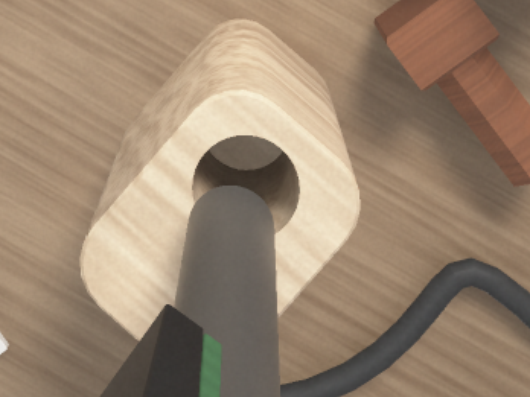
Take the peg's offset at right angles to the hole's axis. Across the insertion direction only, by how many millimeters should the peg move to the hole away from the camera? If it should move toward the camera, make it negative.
-4.1 mm
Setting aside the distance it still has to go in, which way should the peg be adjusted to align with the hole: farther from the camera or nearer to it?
Nearer
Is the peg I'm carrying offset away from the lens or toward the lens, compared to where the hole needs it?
It's offset away from the lens.
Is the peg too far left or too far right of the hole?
left
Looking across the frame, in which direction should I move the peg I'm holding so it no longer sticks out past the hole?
To the right.
